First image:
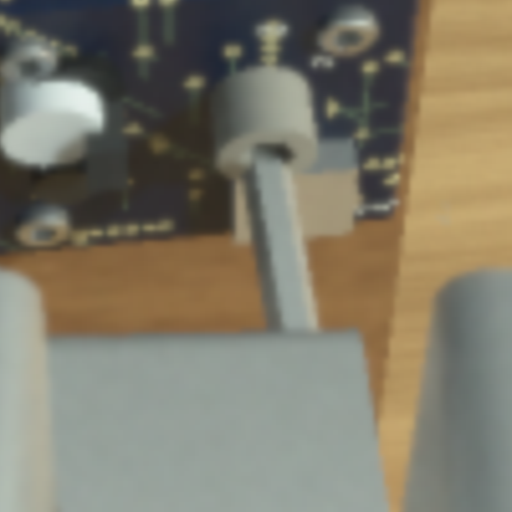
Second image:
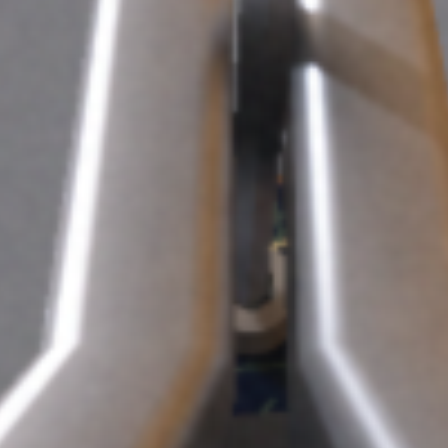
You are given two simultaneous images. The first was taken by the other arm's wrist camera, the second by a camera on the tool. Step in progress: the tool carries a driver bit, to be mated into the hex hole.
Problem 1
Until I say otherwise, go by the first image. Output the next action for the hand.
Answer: Roll the driver bit 5 degrees counterclockwise, as seen from its back end. Then guide it straight in.
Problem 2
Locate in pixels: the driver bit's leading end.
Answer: [265, 169]
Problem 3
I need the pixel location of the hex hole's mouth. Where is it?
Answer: [267, 157]
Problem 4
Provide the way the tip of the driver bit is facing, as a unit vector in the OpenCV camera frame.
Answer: [-0.13, -0.85, 0.51]
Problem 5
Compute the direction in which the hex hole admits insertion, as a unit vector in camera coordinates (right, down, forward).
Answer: [-0.10, -0.84, 0.53]
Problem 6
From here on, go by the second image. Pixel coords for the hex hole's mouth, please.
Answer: [250, 286]
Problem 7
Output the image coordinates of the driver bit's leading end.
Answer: [246, 285]
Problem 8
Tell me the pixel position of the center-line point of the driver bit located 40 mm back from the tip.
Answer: [265, 25]
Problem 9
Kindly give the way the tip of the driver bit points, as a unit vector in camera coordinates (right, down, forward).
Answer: [-0.02, 0.58, 0.81]
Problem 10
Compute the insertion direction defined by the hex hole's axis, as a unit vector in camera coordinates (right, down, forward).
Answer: [0.00, 0.56, 0.83]
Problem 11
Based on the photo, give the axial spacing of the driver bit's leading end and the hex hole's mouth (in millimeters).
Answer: 1 mm
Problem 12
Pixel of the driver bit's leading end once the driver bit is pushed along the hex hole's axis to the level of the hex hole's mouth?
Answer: [246, 291]
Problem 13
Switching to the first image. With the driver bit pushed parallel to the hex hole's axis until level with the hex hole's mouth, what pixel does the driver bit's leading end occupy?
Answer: [262, 155]
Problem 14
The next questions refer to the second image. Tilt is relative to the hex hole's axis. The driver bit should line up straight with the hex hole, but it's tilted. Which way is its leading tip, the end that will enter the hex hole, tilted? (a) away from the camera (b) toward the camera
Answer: b
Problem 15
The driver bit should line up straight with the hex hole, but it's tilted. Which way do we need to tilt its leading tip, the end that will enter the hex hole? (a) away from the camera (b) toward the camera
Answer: a
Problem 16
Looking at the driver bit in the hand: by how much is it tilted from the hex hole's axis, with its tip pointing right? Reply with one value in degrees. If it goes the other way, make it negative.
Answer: -1
